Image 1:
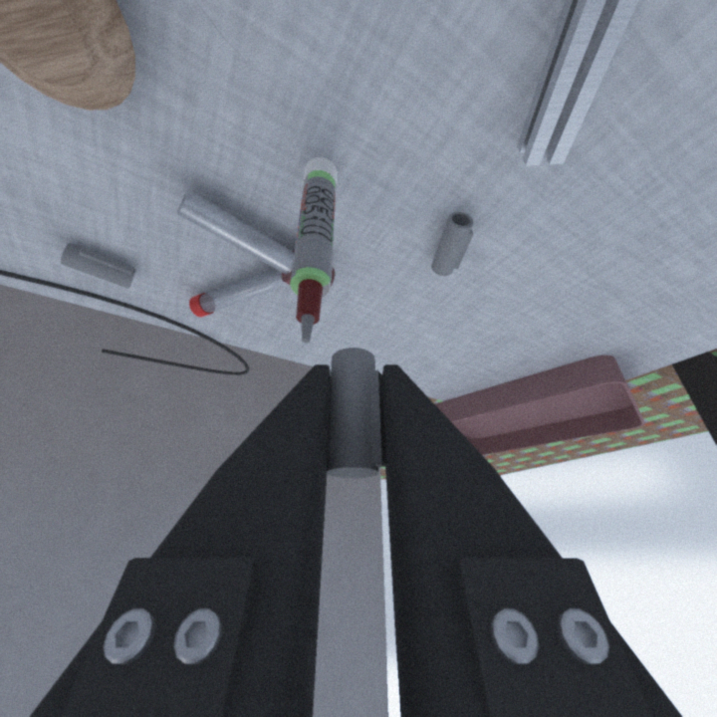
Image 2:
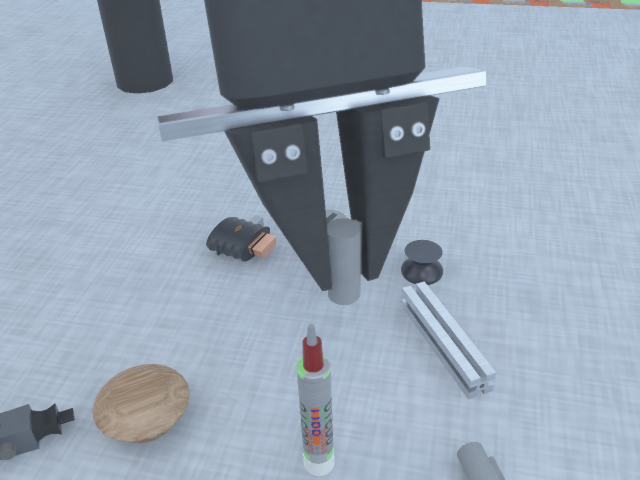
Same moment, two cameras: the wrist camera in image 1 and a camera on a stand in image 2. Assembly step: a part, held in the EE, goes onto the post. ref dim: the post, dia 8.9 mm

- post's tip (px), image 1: (305, 340)
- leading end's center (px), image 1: (353, 358)
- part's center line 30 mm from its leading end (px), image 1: (352, 460)
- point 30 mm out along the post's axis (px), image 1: (297, 430)
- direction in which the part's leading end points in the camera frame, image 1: [0.00, -0.86, 0.50]
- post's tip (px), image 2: (311, 326)
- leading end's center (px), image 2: (344, 294)
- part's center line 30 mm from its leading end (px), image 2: (343, 235)
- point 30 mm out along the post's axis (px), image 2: (307, 268)
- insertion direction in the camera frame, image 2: [0.03, 0.79, 0.61]
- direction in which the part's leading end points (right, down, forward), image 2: [0.03, 0.79, 0.61]
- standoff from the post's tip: 9.0 mm
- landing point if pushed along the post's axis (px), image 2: (344, 310)
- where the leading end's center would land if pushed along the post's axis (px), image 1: (353, 333)

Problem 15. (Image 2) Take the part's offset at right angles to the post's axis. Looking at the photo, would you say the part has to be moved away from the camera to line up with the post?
No

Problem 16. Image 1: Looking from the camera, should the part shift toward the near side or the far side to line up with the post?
Far side
